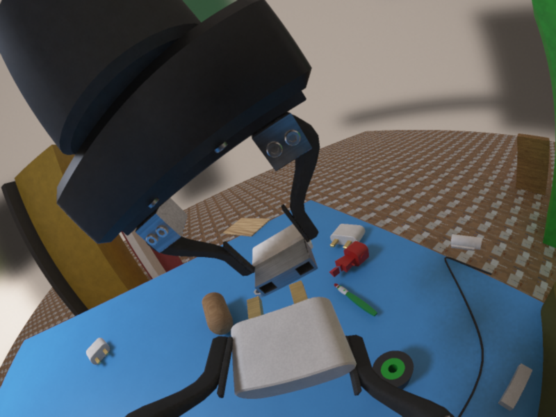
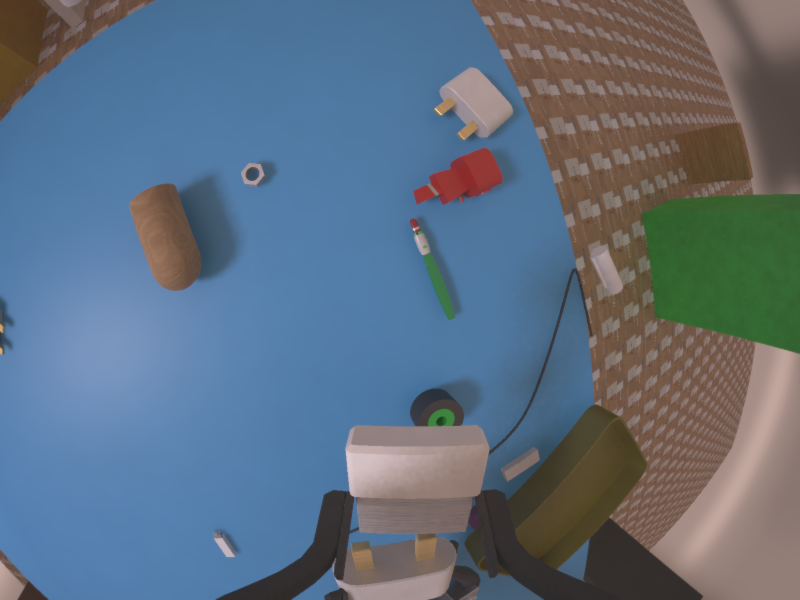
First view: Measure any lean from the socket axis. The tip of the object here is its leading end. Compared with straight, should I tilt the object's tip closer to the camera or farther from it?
Farther from the camera.
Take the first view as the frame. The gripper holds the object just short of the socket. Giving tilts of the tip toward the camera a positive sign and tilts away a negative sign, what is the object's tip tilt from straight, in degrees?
+4°
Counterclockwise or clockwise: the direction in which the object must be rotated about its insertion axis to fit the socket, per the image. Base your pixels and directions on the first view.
counterclockwise
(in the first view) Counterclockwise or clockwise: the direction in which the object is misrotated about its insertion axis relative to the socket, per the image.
clockwise
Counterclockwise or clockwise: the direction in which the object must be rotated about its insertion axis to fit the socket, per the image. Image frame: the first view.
counterclockwise
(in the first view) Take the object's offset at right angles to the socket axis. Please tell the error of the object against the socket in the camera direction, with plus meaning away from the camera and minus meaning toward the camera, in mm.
+0.9 mm
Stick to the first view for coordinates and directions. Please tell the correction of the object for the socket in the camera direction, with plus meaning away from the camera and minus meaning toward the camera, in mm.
-0.9 mm
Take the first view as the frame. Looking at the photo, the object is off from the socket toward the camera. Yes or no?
No
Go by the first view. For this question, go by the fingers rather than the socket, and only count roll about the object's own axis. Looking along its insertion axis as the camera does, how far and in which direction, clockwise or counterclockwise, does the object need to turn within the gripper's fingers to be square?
It needs to turn 21° clockwise in the fingers.
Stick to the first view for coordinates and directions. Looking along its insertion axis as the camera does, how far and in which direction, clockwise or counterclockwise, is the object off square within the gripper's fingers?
It's 21° counterclockwise off square in the fingers.
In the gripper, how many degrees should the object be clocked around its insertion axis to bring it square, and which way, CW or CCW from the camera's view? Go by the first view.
21° CW
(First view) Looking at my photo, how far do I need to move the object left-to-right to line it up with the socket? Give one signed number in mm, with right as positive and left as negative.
+6.3 mm
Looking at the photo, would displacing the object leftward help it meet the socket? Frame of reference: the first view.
No
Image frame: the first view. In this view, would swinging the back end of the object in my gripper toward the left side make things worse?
No
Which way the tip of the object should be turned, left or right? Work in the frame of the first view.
It should be turned to the right.
